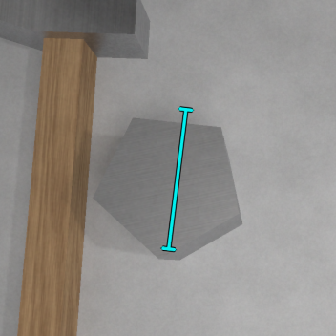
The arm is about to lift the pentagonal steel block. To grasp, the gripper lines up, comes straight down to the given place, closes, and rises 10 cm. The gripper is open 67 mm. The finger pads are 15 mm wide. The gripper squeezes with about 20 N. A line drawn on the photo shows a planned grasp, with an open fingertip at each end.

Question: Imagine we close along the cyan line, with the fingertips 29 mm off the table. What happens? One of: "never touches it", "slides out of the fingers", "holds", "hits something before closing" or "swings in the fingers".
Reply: hits something before closing
